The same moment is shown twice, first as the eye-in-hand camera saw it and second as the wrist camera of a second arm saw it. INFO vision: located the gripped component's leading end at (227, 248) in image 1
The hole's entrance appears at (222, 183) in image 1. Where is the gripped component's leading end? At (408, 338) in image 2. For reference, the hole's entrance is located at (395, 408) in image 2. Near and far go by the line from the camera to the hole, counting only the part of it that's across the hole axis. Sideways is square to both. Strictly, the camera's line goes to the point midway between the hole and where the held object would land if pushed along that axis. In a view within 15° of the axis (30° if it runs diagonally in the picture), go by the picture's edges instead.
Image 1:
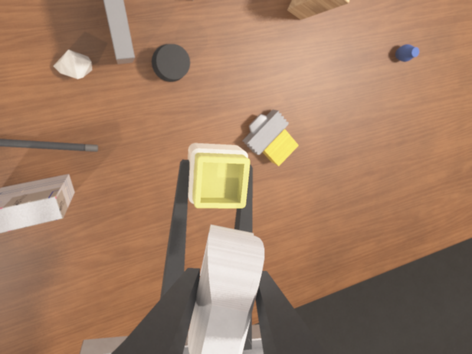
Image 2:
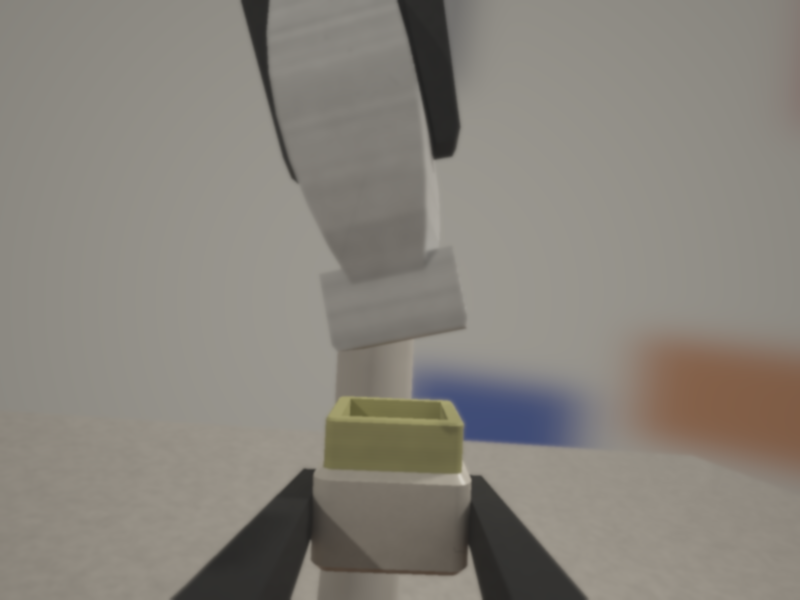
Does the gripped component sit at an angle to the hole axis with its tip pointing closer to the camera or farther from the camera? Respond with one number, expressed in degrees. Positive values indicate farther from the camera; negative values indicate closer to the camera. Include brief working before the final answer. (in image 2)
If it were straight, the gripped component would be seen about 87° from end-on
It's seen about 91° from end-on
Its back end leans 91 - 87 = 4° farther from the camera, so its tip points closer to the camera
Answer: -4
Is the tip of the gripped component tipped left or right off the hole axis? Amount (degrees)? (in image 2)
right, 13°
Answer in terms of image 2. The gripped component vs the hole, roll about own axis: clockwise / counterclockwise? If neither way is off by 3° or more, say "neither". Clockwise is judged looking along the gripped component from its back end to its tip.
clockwise
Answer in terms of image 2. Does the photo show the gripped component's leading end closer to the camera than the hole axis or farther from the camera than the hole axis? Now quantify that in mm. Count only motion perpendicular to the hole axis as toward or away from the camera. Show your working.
Image 2: tip at (408, 338), hole at (395, 408)
Image 1: tip at (227, 248), hole at (222, 183)
Let g be the gap along the axis, d the offset away from image 2's camera, and s the offset to the right in image 2
s ≈ 1.6 mm
In image 2 it looks 9.5 mm out along the axis: 0.98 g + 0.18 d = 9.5
In image 1 it looks 22.8 mm out along the axis: 0.34 g - 0.75 d + 0.56 s = 22.8
Solving: g = 13.9 mm, d = -22.9 mm
Answer: closer, 22.9 mm
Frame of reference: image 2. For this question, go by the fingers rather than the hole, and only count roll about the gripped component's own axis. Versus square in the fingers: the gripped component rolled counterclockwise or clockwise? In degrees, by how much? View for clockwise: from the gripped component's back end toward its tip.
clockwise, 9°
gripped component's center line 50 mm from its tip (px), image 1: (223, 326)
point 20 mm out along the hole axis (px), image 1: (232, 199)
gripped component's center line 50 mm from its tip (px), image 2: (342, 3)
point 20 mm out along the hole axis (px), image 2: (399, 296)
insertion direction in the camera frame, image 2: [-0.04, 1.00, -0.01]
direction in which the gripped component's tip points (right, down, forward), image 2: [0.19, 0.98, -0.09]
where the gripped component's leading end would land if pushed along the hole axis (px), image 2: (404, 438)
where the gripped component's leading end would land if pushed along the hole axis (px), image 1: (221, 233)
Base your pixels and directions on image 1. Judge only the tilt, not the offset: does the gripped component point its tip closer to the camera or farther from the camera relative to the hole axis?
farther
